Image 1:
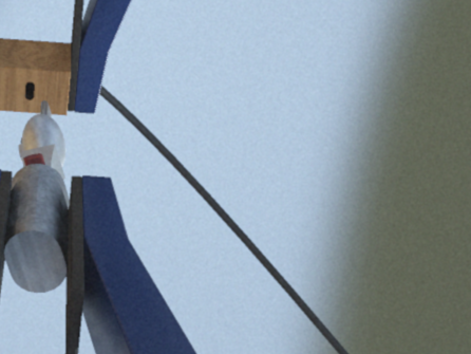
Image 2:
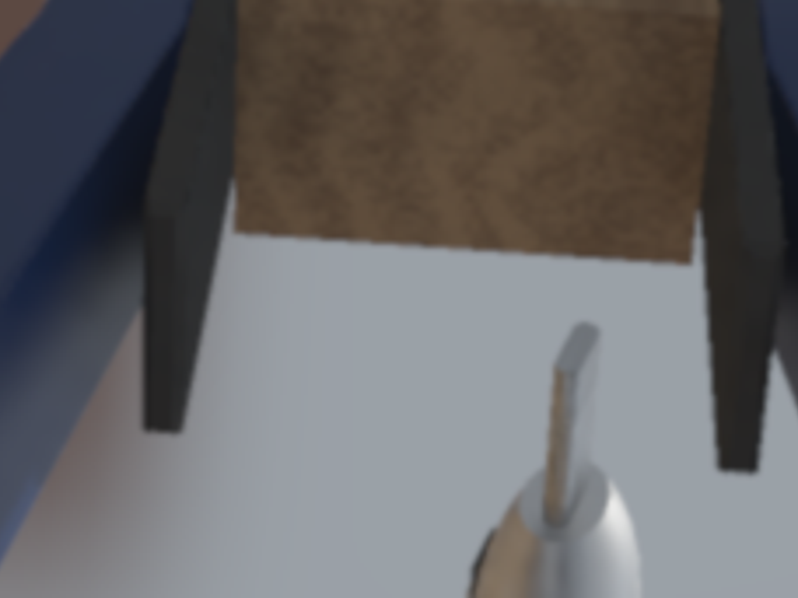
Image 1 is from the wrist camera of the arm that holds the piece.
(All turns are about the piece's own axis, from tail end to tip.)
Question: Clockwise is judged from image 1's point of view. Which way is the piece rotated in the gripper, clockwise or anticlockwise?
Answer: anticlockwise
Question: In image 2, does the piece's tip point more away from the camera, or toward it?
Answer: toward
